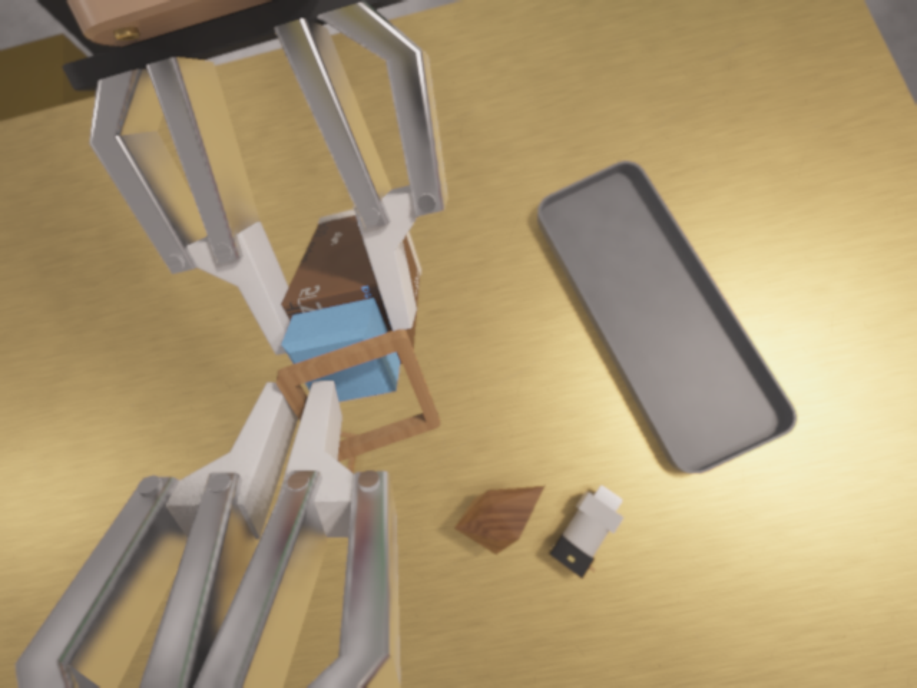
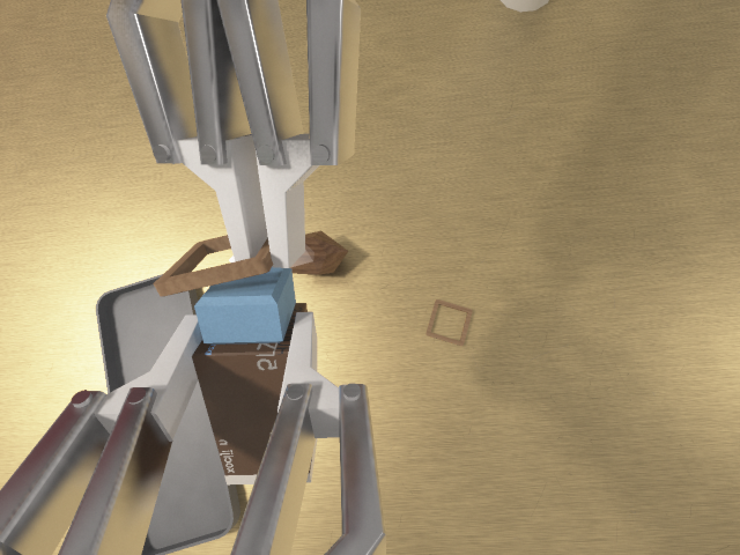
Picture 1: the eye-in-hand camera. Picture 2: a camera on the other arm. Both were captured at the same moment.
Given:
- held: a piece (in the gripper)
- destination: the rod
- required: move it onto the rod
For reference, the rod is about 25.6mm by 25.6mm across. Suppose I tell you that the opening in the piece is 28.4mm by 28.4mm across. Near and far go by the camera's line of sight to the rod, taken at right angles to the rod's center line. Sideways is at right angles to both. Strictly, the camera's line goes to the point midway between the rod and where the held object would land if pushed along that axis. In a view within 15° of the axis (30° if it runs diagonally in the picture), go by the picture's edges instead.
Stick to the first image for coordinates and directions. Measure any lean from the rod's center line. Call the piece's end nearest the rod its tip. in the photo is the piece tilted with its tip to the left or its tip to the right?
left
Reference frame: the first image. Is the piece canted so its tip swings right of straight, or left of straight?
Left
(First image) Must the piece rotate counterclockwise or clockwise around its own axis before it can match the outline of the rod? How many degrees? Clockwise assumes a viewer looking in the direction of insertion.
0°
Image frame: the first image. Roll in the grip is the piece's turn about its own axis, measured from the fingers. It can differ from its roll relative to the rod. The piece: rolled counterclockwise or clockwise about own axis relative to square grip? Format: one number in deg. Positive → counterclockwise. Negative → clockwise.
13
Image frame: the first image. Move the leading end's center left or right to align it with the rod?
Left
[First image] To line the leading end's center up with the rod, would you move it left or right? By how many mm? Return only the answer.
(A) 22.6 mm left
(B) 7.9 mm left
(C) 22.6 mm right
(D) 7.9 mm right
B
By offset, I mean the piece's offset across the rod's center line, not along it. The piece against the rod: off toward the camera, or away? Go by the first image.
away
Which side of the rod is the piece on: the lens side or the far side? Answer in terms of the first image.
the far side
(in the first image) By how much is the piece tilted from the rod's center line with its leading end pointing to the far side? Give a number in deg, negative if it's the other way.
6
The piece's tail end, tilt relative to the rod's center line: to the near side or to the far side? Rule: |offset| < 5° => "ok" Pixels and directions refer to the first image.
Near side
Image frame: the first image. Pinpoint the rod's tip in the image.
(340,373)
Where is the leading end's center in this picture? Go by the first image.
(363,394)
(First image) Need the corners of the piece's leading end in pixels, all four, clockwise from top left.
(274,369), (404,326), (439,416), (328,454)
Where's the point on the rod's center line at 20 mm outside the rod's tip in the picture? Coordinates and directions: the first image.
(327,425)
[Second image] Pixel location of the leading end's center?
(231,261)
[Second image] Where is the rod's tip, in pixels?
(246,280)
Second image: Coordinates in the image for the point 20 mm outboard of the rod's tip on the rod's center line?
(235,223)
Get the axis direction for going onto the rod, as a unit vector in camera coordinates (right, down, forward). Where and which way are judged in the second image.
[0.03, 0.90, 0.44]
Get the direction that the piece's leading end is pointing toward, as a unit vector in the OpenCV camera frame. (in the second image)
[0.24, 0.87, 0.43]
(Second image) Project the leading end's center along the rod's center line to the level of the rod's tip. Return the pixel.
(234,273)
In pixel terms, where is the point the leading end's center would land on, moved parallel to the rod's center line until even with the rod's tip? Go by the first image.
(366,383)
